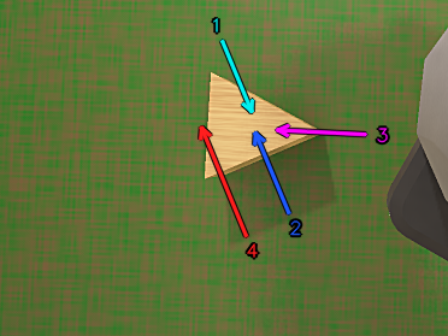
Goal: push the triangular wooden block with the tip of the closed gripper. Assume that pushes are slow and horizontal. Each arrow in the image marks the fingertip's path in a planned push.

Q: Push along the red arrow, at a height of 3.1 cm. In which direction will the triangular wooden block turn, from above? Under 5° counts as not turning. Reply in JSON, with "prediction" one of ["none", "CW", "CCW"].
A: {"prediction": "CW"}
